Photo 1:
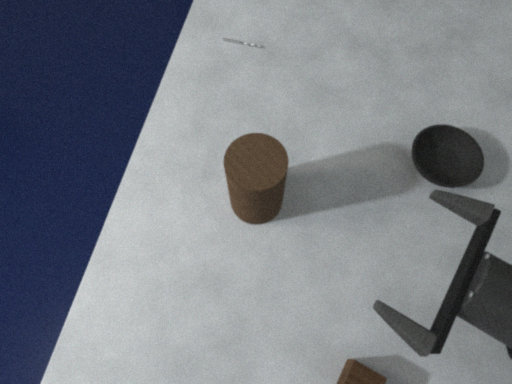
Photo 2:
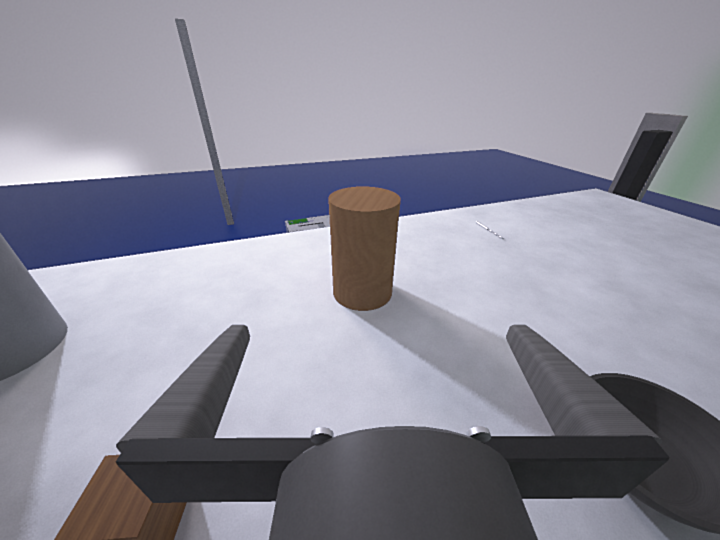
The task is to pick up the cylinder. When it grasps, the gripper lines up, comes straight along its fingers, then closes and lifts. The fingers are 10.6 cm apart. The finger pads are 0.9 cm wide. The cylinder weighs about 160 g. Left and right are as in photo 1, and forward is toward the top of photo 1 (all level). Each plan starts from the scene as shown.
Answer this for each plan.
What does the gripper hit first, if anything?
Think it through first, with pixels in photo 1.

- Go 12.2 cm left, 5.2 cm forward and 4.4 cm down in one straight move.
Path of the gripper's tip: [404, 245] to [258, 205]
Height above the table: 9.2 cm to 4.8 cm
Nothing is in the way.
Answer: Nothing

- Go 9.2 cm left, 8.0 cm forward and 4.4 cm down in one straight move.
Path of the gripper's tip: [404, 245] to [288, 180]
Height above the table: 9.2 cm to 4.8 cm
Nothing is in the way.
Answer: Nothing

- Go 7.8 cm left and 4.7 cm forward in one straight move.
Path of the gripper's tip: [404, 245] to [308, 193]
Height above the table: 9.2 cm to 9.2 cm
Nothing is in the way.
Answer: Nothing
